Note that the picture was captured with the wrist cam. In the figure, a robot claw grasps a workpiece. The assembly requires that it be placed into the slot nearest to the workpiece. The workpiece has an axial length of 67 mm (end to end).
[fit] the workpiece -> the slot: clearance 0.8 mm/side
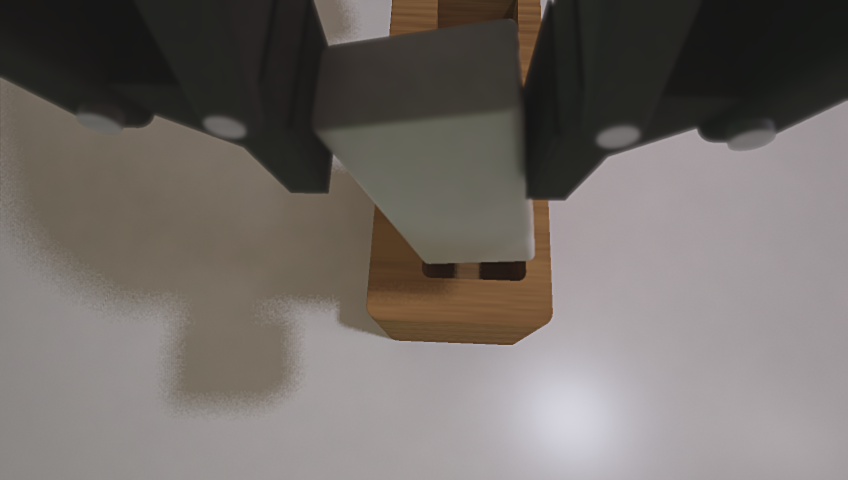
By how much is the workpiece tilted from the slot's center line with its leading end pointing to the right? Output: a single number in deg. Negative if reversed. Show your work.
Leading end at [477, 234]
50 mm back along its center line: [437, 138]
If it were straight, that would be at [499, 144]
The difference has a component of 61.8 px to the left
At about 5.58 px/mm, that's 61.8 / 5.58 = 11.1 mm
Its top leans asin(11.1 / 50) = 13° that way, so its leading end points to the right
So: 13
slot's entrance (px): [474, 251]
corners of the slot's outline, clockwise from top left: [424, 223], [525, 227], [526, 281], [421, 277]
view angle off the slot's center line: 17 deg
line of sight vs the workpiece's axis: 22 deg
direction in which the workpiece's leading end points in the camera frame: [0.23, 0.34, 0.91]
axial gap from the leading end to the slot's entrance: 17.5 mm
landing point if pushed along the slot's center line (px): [473, 252]
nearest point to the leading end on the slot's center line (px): [478, 234]
